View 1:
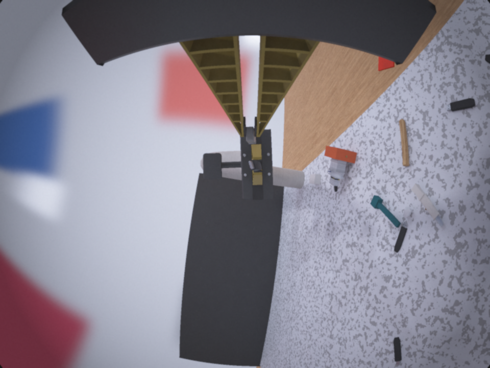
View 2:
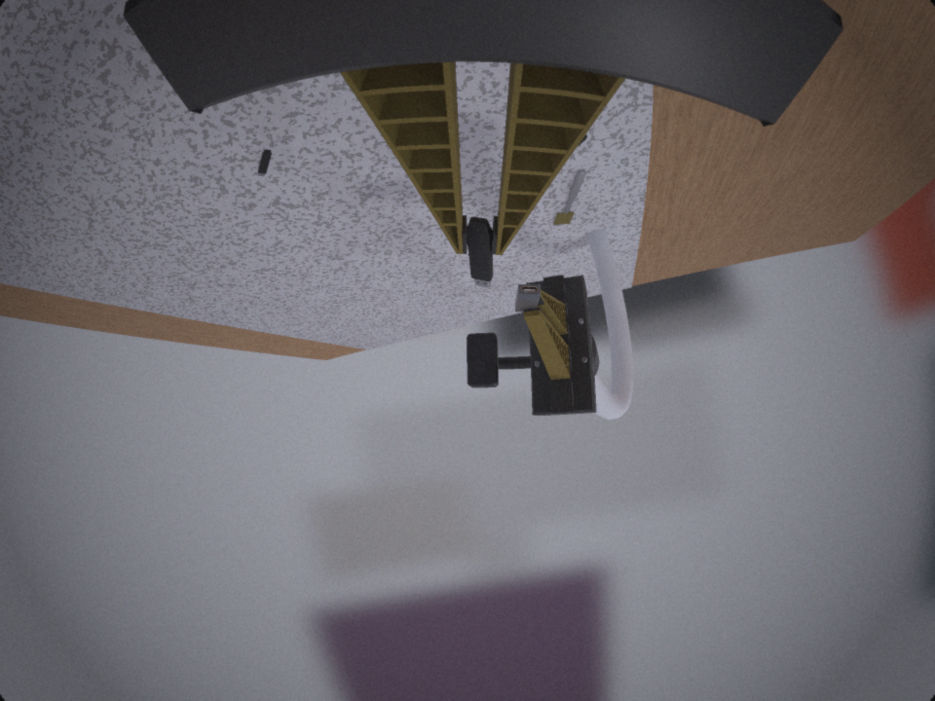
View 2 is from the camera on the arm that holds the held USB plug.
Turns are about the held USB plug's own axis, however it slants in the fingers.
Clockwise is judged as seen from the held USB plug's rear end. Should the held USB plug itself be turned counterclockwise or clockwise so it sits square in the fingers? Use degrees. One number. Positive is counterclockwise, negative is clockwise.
15
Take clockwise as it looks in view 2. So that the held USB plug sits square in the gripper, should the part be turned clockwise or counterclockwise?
Counterclockwise
